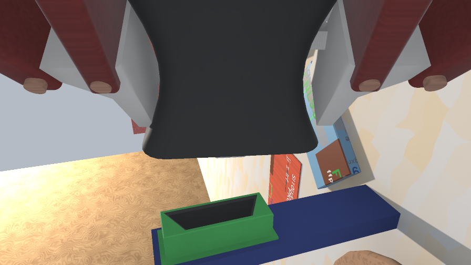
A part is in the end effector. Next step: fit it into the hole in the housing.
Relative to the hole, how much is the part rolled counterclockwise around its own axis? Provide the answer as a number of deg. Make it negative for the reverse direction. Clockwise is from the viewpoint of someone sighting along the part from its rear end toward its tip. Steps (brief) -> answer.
Across its tip, its midline runs from (211, 155) to (247, 154)
Matched to the hole, that would run from (212, 157) to (246, 152)
So it's rolled about 11° clockwise
=> -11

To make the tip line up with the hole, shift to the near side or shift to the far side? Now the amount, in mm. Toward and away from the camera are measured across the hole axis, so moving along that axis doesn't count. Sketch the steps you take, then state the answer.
Tip at (229, 154), hole at (216, 212)
Gap along the axis ≈ 29.1 mm
Pushed straight in, it lands at (230, 217)
Its miss has a component of 5.9 px to the near side
Scale that way ≈ 1.62 px/mm
Offset = 5.9 / 1.62 = 3.6 mm
=> Far side, 3.6 mm

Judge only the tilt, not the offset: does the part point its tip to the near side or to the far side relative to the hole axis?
Far side
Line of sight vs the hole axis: 50°
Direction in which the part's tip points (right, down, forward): [-0.02, 0.84, 0.54]
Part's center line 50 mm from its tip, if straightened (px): (227, 7)
